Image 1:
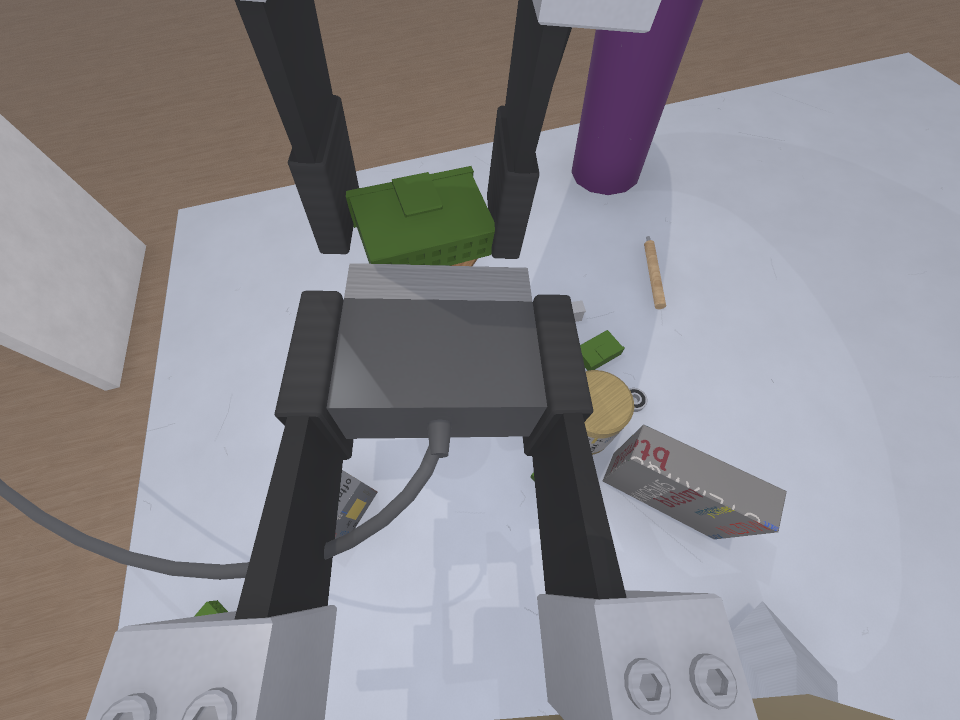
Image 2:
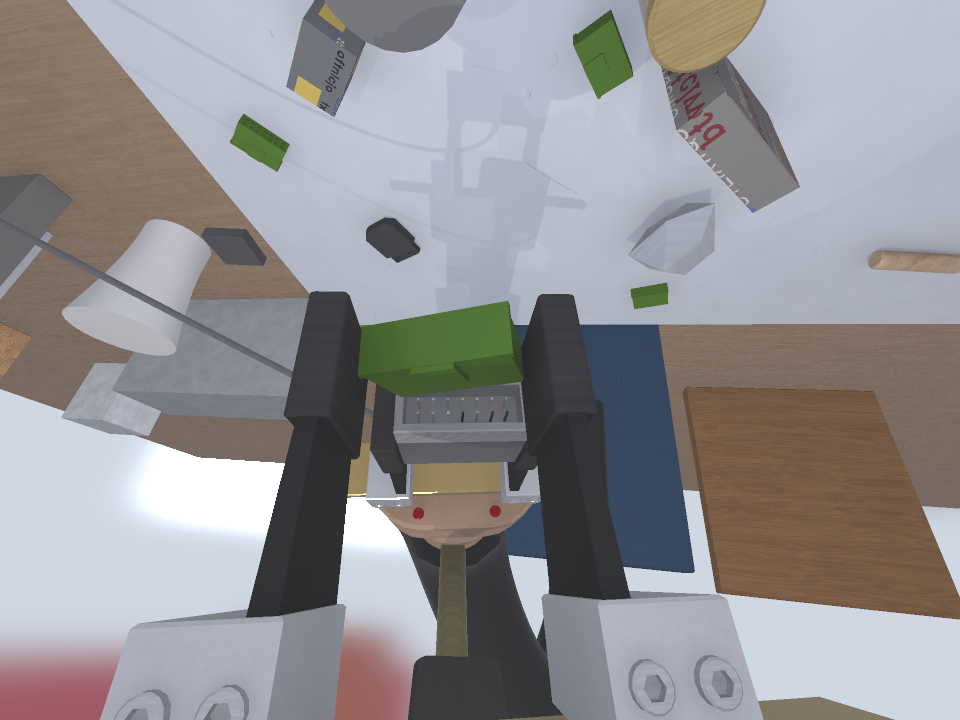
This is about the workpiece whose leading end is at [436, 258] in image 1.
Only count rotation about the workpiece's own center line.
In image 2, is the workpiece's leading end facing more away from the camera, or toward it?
Away
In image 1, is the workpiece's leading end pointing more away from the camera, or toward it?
Toward
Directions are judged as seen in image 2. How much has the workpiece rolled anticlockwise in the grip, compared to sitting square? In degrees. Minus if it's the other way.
2
